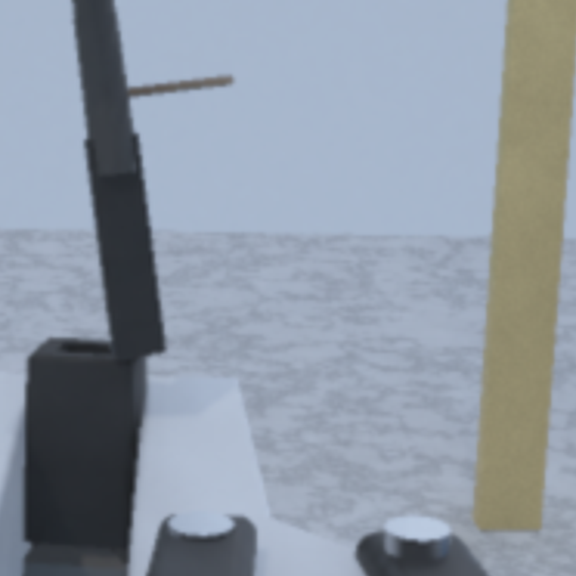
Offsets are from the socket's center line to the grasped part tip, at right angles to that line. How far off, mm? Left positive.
-4.3 mm

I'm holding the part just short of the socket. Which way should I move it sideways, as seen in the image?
Left.

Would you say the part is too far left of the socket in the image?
No

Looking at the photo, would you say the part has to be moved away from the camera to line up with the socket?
Yes

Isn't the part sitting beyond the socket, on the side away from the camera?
No

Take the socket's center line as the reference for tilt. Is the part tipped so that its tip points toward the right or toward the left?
Its tip points toward the right.

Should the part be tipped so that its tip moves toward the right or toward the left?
Its tip should move toward the left.

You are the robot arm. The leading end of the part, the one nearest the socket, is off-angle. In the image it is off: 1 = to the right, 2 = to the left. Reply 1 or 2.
1
